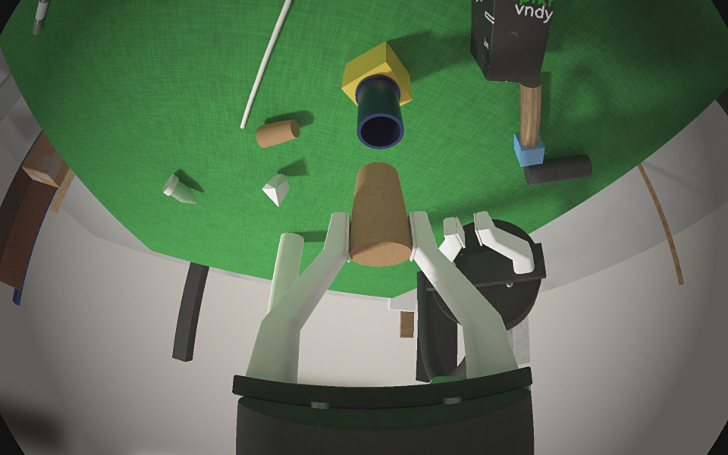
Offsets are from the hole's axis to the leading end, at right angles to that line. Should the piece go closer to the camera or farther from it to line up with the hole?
Farther
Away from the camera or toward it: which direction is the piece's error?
Toward the camera.
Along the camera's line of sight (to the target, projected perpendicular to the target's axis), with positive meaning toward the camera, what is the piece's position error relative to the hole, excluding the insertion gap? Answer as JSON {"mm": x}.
{"mm": 5.7}
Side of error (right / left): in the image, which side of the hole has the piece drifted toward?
Left
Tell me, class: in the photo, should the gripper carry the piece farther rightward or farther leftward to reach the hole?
It should carry it farther rightward.
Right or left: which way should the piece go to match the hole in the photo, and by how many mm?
Right, 2.8 mm
